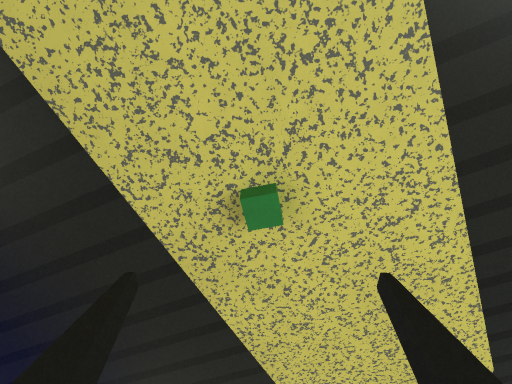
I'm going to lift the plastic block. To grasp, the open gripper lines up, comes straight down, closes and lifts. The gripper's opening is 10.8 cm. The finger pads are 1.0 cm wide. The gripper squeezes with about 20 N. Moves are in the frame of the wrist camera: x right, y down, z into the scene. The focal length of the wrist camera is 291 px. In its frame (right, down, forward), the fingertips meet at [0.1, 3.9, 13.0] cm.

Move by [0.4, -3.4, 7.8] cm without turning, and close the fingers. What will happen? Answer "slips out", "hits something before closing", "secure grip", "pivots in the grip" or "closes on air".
secure grip

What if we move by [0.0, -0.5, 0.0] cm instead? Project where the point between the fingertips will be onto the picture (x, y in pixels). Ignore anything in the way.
[257, 266]

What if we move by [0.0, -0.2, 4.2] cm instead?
[257, 255]

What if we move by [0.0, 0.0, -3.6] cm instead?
[257, 312]

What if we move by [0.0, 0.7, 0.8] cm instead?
[257, 288]

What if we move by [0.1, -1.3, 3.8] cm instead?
[259, 236]

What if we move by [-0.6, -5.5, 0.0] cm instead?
[245, 156]

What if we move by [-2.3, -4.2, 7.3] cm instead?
[223, 187]

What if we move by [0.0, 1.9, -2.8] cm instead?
[257, 356]
